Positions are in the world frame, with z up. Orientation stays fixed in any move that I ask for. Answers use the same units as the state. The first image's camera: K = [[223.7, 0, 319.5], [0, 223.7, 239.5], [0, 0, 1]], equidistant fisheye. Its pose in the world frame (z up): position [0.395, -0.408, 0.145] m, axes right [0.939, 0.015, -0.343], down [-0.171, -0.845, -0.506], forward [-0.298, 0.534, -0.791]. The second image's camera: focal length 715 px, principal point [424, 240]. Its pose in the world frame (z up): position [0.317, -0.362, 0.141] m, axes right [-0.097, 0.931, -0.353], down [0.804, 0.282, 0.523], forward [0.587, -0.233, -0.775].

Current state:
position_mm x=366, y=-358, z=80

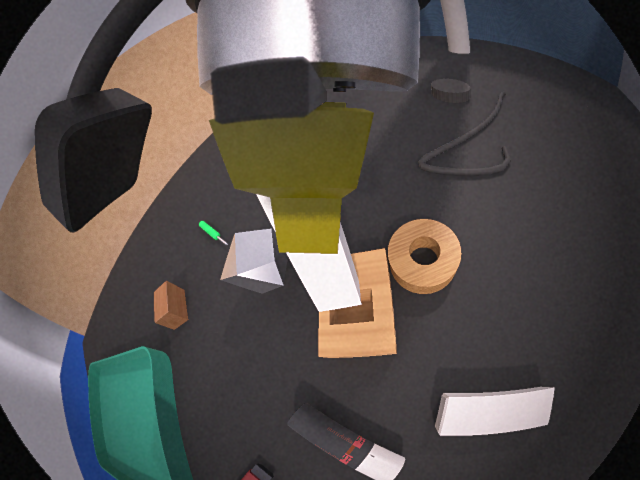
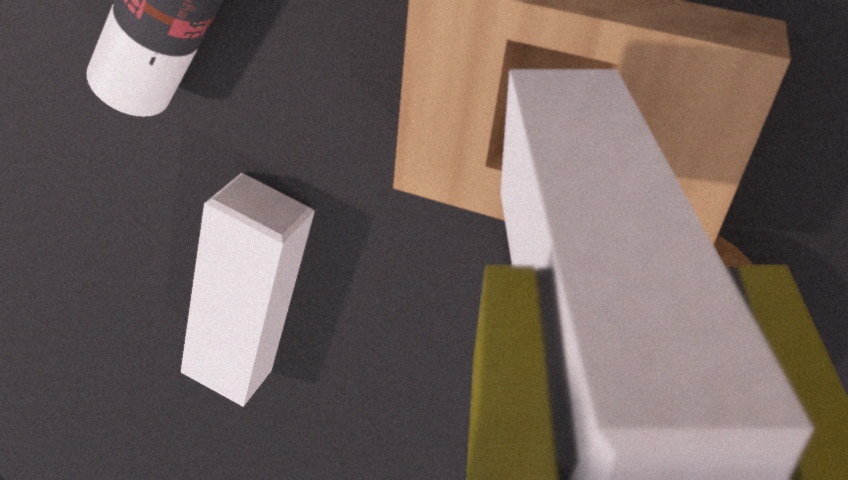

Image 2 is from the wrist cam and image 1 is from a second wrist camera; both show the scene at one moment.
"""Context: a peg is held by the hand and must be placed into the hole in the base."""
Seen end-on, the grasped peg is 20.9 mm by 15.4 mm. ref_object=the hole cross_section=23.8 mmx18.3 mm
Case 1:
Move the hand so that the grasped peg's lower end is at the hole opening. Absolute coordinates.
x=369, y=-361, z=70
